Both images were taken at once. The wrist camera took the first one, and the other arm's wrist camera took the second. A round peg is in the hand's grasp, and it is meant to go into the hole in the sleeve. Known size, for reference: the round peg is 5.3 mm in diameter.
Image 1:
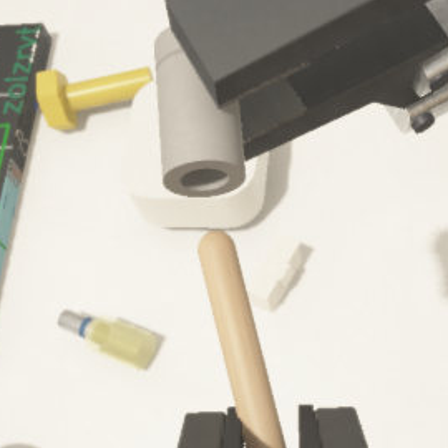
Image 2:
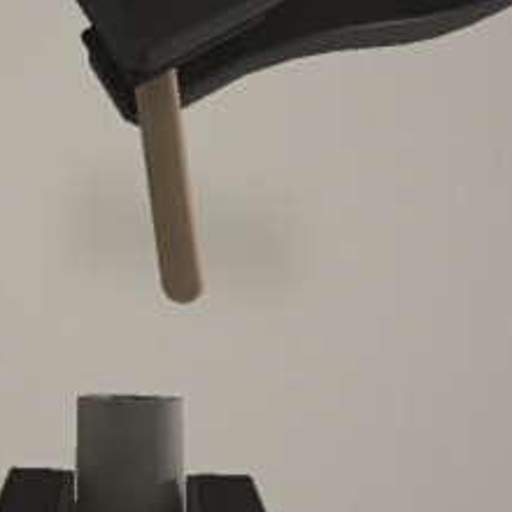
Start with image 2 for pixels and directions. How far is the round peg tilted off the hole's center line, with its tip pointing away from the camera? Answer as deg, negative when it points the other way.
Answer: 9
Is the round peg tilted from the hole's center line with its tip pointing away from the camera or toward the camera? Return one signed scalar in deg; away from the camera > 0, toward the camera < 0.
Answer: 9
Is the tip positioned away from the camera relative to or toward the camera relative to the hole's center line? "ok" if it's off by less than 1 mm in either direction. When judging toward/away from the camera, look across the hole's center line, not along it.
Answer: ok
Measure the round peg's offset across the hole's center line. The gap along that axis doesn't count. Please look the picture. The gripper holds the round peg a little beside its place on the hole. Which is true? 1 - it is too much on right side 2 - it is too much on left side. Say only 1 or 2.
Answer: 1
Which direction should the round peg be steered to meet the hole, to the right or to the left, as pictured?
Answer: It should be steered to the left.
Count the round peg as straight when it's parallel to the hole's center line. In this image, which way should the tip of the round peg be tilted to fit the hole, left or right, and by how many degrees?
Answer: Left, 7 degrees
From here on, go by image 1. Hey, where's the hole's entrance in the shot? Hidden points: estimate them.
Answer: (204, 179)
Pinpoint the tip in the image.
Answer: (212, 231)
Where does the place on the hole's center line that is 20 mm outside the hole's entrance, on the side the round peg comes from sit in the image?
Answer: (214, 308)
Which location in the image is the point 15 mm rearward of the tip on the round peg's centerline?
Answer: (238, 337)
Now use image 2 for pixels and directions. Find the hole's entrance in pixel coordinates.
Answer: (129, 397)
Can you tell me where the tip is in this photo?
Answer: (186, 303)
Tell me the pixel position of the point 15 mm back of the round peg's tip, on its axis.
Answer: (168, 180)
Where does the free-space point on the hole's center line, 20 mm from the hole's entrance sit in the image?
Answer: (130, 230)
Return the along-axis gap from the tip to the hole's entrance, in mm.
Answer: 11.1
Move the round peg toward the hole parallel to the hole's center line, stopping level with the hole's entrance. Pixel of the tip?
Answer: (187, 399)
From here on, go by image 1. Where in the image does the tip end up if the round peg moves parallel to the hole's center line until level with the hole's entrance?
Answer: (206, 158)
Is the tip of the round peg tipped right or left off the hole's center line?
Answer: Left
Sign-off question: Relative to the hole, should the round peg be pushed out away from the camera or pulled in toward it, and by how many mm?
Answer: Out away from the camera, 6.7 mm
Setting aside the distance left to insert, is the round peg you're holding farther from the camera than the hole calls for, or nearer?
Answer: Nearer
